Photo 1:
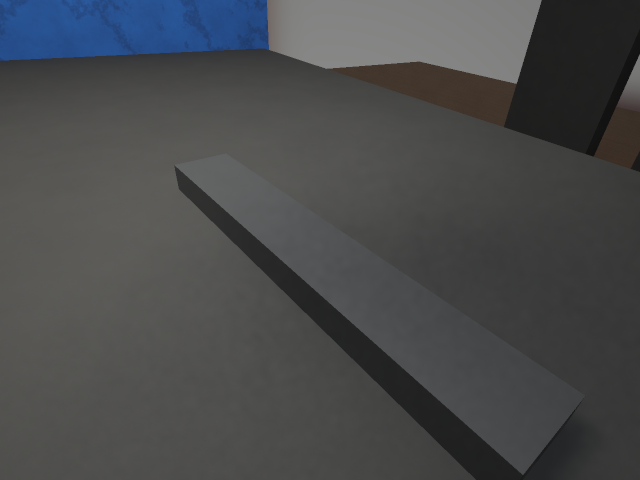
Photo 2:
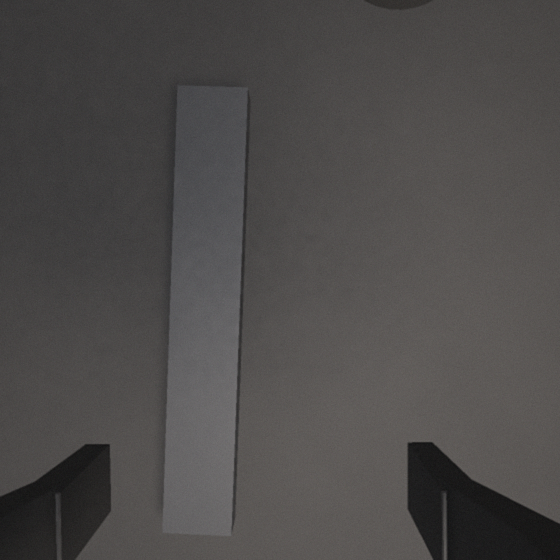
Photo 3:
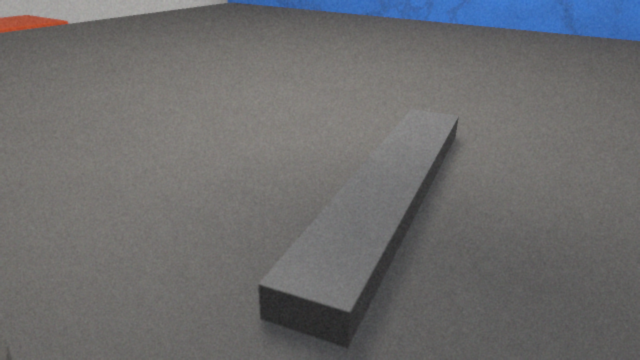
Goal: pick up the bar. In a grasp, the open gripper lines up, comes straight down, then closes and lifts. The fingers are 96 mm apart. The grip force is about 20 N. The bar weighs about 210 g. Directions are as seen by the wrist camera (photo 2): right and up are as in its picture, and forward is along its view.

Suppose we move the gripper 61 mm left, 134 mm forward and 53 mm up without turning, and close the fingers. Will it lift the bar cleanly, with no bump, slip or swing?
Yes.
